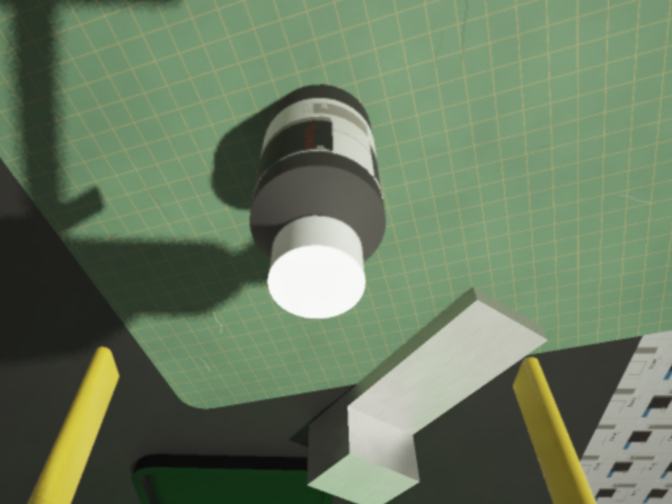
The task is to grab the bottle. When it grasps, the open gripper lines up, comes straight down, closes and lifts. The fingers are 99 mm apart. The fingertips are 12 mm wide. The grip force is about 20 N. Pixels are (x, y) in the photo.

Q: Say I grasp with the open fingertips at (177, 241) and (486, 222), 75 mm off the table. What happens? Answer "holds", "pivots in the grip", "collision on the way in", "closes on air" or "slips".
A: holds
